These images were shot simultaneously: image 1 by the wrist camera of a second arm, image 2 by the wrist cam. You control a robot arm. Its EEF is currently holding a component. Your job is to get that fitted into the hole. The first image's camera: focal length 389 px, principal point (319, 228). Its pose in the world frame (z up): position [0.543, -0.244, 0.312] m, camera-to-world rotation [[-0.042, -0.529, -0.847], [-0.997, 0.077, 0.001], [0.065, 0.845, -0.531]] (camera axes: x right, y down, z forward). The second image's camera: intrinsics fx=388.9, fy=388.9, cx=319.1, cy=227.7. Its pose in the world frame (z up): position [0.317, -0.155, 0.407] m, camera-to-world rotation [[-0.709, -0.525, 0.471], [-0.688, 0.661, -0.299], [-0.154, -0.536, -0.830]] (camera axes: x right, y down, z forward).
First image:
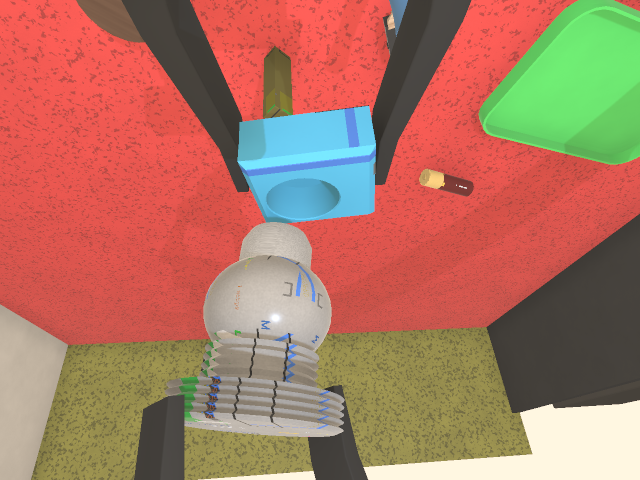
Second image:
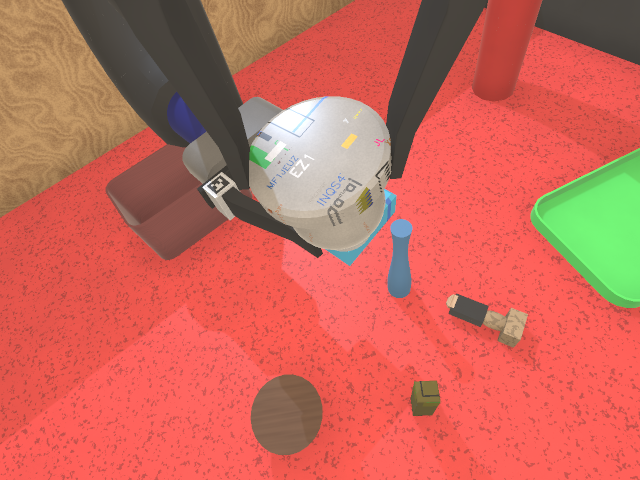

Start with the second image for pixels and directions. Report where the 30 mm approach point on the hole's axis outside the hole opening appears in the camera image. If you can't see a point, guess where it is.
(339, 179)
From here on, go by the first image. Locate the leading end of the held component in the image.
(278, 237)
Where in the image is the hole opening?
(303, 200)
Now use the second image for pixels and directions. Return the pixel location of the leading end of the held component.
(347, 231)
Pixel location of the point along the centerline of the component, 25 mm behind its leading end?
(338, 208)
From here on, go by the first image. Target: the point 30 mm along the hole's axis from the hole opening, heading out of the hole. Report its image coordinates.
(307, 271)
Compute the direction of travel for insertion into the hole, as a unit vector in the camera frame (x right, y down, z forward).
[-0.07, -0.87, 0.48]
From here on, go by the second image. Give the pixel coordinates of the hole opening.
(342, 210)
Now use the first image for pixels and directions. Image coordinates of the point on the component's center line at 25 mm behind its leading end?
(271, 293)
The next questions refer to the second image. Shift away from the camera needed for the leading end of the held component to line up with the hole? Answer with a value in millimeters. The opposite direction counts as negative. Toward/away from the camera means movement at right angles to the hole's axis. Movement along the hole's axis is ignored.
18.5
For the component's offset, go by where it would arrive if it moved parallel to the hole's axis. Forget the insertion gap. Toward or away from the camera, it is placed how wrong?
Too much toward the camera
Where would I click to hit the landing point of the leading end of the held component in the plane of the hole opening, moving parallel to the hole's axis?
(348, 238)
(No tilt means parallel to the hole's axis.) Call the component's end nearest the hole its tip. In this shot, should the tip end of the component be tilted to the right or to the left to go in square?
It should be tilted to the left.
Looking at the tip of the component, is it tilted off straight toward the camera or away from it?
Away
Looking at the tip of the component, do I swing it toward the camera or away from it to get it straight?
Toward
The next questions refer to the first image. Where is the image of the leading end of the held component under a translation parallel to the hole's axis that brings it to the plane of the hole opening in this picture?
(278, 221)
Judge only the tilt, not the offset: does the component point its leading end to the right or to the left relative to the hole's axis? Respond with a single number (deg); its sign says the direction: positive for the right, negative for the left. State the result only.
7
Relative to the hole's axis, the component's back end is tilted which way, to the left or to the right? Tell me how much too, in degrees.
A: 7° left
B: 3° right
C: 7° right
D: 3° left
A
